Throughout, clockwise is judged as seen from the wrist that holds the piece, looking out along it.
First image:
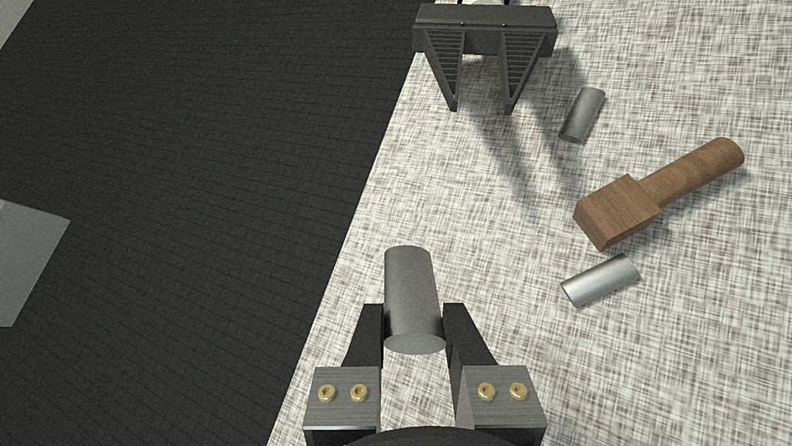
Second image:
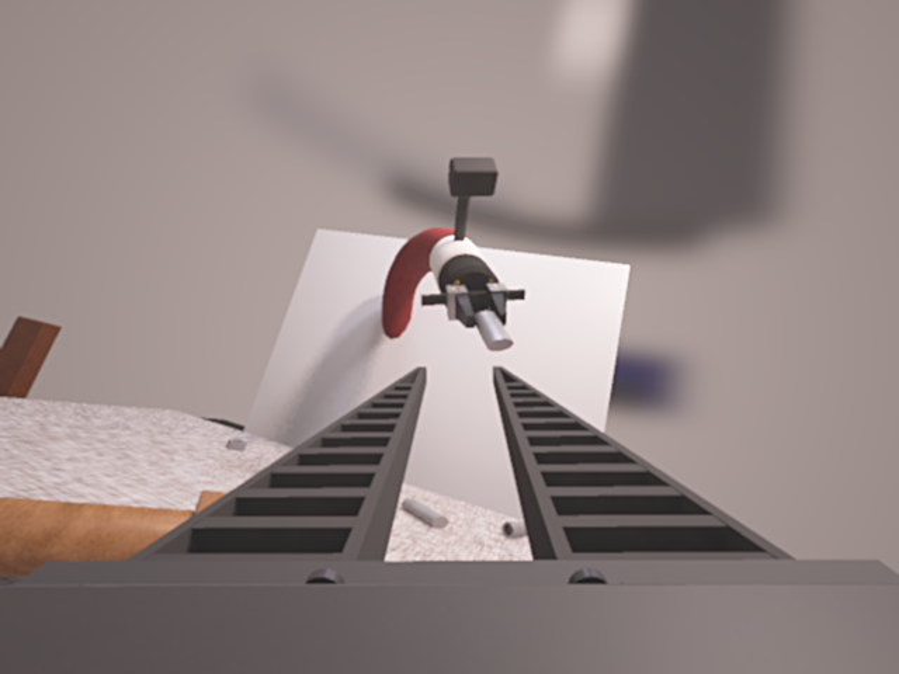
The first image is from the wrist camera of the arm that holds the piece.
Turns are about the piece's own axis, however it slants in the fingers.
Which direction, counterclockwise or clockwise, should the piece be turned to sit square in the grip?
Counterclockwise
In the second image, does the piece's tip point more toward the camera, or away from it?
Toward
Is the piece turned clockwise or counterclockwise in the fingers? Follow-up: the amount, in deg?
Clockwise, 5°
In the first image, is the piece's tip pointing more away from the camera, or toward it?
Away
